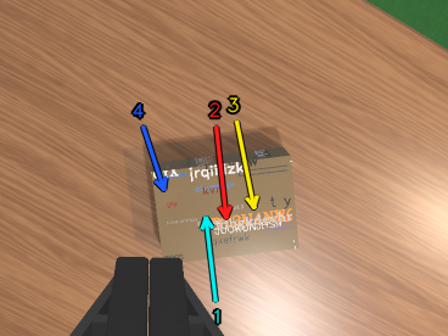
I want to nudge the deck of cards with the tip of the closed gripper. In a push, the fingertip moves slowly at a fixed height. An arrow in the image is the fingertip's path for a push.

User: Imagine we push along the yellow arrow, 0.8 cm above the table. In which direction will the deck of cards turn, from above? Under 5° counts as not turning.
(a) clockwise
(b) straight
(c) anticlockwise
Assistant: a

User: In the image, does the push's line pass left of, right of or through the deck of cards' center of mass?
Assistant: Right of it

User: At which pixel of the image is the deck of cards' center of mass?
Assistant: [224, 205]

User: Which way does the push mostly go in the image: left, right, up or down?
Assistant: down

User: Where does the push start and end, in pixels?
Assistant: From [236, 121] to [254, 207]
